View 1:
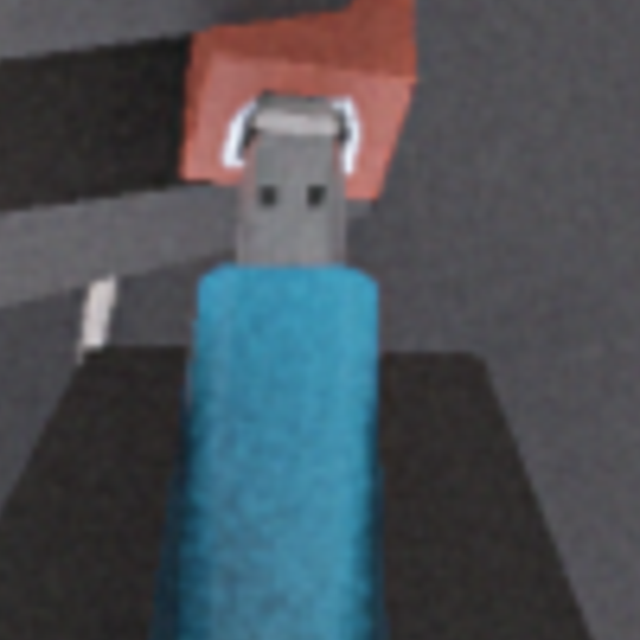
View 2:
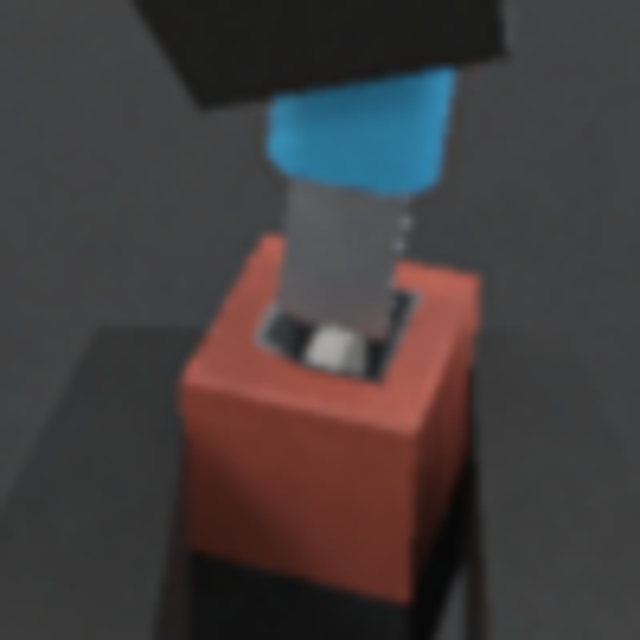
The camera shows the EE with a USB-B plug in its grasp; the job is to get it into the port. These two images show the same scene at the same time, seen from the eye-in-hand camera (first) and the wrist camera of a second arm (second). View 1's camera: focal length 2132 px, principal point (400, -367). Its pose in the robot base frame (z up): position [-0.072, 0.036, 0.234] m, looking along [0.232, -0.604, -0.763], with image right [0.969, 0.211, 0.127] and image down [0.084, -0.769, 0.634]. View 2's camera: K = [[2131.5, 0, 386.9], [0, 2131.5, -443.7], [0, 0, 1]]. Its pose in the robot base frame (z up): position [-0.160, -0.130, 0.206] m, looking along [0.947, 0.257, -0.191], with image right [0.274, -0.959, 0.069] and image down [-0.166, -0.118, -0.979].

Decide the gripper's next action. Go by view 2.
Swing the USB-B plug's rear end 5.4 degrees to the left, pivoting on its leading end. Turn it 9.7 degrees clockwise, as seen from its rear end. Then push it straight in.
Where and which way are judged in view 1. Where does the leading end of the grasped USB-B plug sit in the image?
(294, 157)
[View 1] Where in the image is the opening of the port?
(296, 132)
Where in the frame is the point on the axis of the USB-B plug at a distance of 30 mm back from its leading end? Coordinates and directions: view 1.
(278, 544)
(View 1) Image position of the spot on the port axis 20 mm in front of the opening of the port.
(289, 358)
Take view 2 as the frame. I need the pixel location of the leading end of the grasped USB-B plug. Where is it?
(336, 291)
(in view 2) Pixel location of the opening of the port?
(336, 323)
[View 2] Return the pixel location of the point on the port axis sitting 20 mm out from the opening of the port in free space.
(344, 49)
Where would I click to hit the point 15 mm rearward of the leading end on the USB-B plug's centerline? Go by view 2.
(365, 91)
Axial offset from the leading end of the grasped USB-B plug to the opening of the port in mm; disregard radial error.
2 mm
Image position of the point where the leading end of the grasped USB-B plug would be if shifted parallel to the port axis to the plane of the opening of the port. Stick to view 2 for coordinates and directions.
(335, 323)
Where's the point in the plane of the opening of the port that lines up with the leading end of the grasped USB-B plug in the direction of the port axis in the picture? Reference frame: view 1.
(295, 132)
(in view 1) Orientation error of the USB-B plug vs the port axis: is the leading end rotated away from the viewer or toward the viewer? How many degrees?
toward, 5.6 degrees
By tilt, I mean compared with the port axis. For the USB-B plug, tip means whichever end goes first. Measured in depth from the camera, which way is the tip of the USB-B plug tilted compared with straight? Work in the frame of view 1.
Toward the camera
